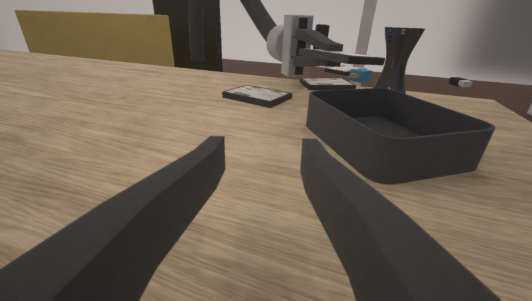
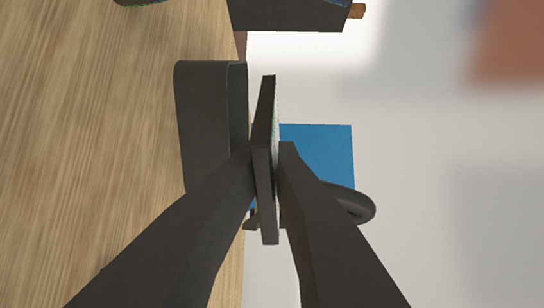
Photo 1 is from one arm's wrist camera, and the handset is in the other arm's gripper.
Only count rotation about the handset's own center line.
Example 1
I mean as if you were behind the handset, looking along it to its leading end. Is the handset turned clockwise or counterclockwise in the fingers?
counterclockwise
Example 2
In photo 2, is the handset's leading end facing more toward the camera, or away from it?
away
